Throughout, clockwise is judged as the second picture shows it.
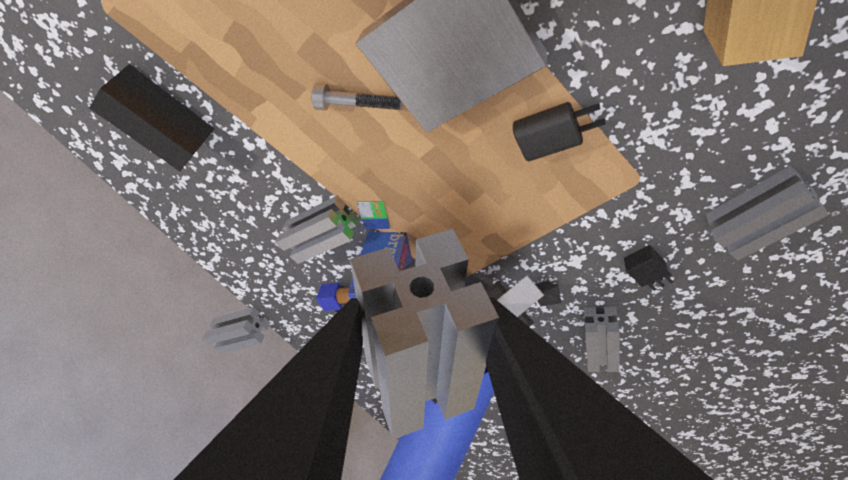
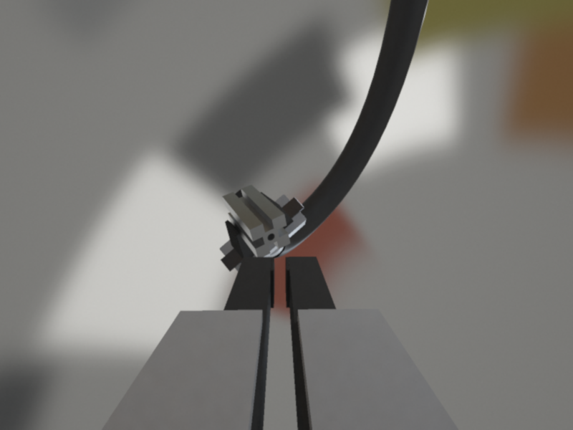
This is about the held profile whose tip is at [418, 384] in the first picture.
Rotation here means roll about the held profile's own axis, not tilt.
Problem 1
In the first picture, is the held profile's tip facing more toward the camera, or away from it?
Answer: Away
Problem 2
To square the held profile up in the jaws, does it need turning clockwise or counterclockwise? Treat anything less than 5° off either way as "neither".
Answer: Counterclockwise
